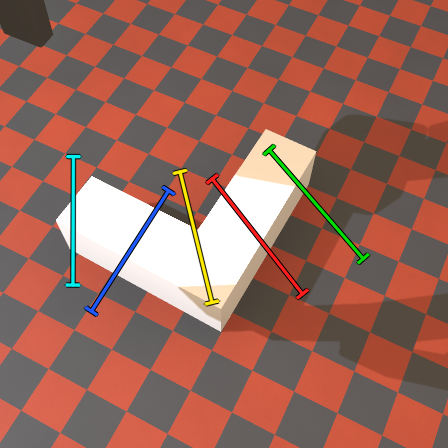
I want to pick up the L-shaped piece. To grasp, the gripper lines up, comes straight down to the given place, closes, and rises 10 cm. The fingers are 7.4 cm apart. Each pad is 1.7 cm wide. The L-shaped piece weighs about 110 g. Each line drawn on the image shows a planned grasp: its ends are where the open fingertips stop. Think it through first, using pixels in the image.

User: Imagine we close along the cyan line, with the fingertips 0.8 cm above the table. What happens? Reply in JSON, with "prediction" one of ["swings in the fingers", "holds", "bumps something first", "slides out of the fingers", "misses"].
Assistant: Open fingertips: (73, 156) and (72, 285)
Way in: clear.
The fingers overlap it by 2.1 cm from their tips.
They meet a corner or a slope.
That's too steep for friction to hold.
Answer: {"prediction": "slides out of the fingers"}
